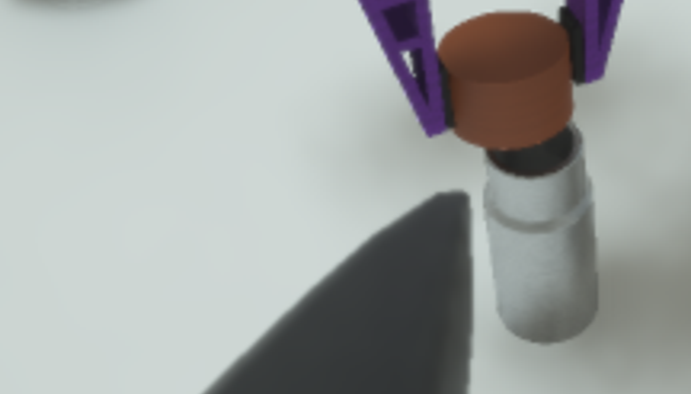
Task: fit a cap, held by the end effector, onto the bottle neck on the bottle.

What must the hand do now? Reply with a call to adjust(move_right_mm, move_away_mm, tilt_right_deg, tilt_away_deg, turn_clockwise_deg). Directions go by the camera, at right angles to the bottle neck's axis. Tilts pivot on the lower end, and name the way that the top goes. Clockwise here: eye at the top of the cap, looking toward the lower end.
adjust(4.6, -2.0, 1, -7, 0)

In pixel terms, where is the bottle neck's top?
(533, 142)

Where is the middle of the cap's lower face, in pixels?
(510, 111)

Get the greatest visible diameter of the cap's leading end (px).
127

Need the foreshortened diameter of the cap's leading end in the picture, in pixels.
74

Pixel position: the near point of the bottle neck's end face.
(537, 176)

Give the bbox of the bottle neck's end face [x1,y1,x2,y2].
[485, 109, 581, 177]

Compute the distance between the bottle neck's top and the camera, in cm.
29.0 cm

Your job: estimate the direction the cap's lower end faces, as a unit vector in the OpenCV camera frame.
[0.09, 0.79, 0.61]

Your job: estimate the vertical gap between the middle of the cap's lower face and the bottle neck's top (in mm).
8.7

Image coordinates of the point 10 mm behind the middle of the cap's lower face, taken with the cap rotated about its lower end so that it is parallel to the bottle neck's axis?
(507, 78)

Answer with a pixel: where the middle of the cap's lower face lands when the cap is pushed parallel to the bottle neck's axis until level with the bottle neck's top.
(513, 138)

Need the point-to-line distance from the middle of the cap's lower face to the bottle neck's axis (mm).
5.0
